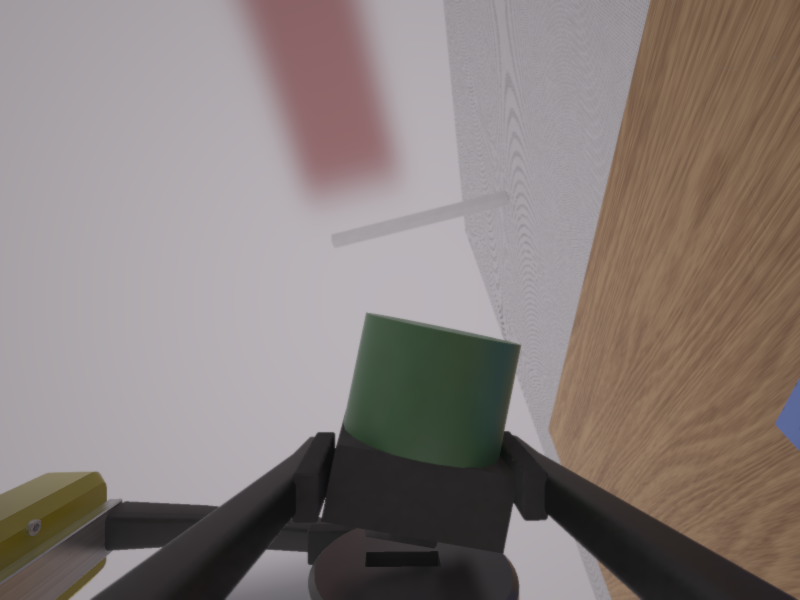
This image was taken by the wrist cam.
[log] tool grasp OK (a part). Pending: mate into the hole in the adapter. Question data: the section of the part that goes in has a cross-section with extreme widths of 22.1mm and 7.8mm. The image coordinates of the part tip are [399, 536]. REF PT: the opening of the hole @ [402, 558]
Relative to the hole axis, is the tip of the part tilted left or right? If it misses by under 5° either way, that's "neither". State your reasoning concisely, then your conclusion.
Tip at [399, 536]
50 mm back along its center line: [431, 377]
If it were straight, that would be at [399, 374]
The difference has a component of 32.0 px right
At about 3.2 px/mm, that's 32.0 / 3.2 = 10.0 mm
Its rear end leans asin(10.0 / 50) = 12° that way, so its tip points left
Answer: Left
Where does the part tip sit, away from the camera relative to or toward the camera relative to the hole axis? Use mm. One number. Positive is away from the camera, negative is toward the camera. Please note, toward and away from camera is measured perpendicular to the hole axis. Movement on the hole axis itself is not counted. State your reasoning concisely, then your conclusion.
Tip at [399, 536], hole at [402, 558]
Gap along the axis ≈ 5.9 mm
Pushed straight in, it lands at [399, 555]
Its miss has a component of 3.4 px away from the camera
Scale that way ≈ 1.81 px/mm
Offset = 3.4 / 1.81 = 1.9 mm
Answer: +1.9
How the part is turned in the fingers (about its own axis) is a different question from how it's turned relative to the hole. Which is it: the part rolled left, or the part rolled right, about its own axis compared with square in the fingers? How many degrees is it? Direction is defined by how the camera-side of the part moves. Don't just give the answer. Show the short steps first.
Across its tip, its midline runs from [366, 530] to [432, 542]
Square in the fingers, that would run from [366, 529] to [432, 542]
So it's rolled about 2° right
Answer: Right, 2°
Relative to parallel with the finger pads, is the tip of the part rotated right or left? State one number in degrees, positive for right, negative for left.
-12
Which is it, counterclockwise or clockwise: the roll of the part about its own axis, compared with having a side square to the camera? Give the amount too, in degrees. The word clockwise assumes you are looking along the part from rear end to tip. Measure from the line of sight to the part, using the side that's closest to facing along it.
Counterclockwise, 9°
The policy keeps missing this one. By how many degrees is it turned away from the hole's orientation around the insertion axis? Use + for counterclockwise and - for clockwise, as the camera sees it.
2°
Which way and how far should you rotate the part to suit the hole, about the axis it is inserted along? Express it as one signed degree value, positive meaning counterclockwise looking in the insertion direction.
-2°
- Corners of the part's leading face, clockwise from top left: [366, 524], [431, 535], [434, 548], [366, 536]
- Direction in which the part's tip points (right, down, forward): [-0.20, 0.98, -0.02]
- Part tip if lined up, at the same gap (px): [402, 539]
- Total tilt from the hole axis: 12°
